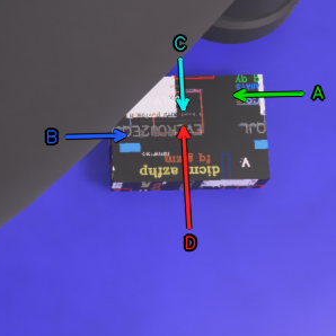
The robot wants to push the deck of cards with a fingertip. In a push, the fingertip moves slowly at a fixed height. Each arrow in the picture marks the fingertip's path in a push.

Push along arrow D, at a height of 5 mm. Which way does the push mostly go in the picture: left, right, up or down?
up

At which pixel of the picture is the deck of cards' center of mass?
(185, 133)

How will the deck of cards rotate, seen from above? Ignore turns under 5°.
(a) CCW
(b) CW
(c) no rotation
c
